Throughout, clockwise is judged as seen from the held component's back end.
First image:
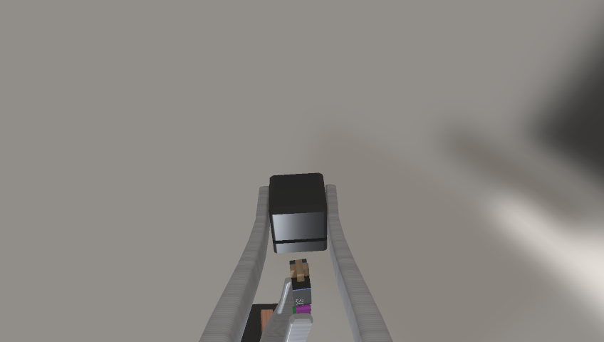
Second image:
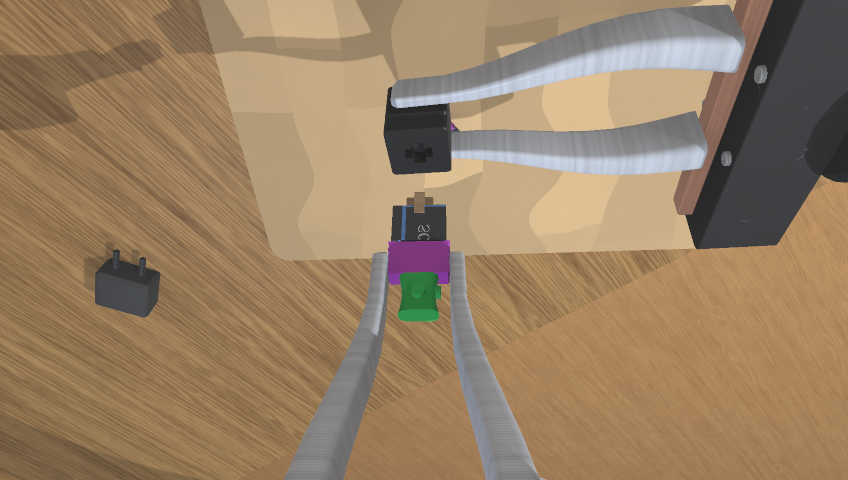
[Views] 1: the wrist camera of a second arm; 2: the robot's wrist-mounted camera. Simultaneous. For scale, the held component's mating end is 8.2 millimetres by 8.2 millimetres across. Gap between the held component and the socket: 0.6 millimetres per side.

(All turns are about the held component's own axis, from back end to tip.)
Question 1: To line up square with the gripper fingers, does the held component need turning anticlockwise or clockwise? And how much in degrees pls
clockwise, 1°
